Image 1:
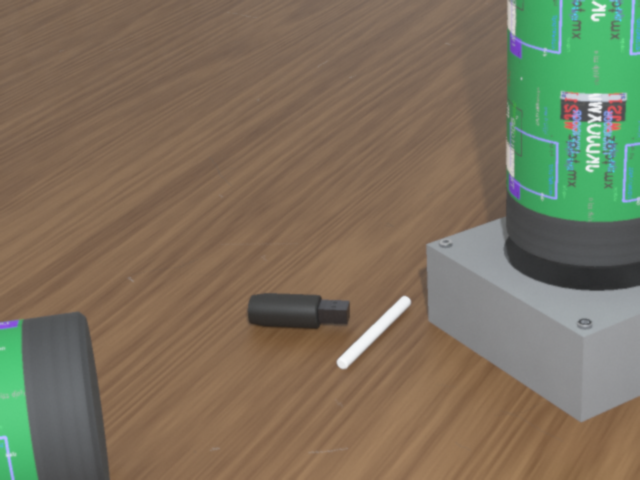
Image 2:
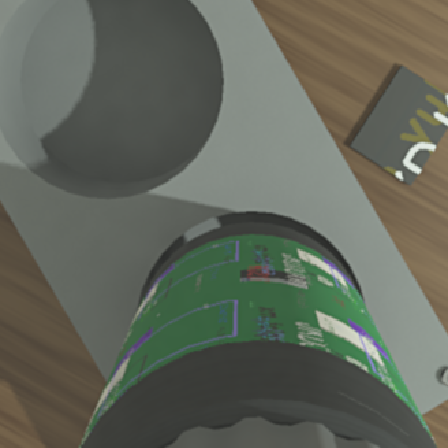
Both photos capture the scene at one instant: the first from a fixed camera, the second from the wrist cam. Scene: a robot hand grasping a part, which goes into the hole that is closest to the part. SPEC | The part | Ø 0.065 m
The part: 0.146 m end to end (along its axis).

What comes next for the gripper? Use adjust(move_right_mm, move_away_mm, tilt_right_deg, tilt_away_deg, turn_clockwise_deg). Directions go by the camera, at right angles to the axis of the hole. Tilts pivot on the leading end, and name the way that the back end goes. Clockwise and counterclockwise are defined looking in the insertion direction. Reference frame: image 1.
adjust(0.2, 0.0, 0, 0, 0)
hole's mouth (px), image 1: (590, 249)
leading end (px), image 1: (590, 231)
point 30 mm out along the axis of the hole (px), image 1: (593, 178)
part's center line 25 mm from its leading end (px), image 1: (593, 172)
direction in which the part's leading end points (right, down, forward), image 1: [0.06, 0.89, 0.45]
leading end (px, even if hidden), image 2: (251, 337)
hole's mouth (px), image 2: (251, 327)
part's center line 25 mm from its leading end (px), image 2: (252, 367)
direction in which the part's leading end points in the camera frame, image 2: [-0.03, 0.02, 1.00]
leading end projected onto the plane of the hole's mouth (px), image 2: (251, 328)
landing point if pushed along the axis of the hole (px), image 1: (590, 249)
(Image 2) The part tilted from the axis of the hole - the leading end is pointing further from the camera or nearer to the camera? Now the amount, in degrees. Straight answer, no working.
0.3° further
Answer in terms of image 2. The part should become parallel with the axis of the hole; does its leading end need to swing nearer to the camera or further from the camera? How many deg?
0.3° nearer
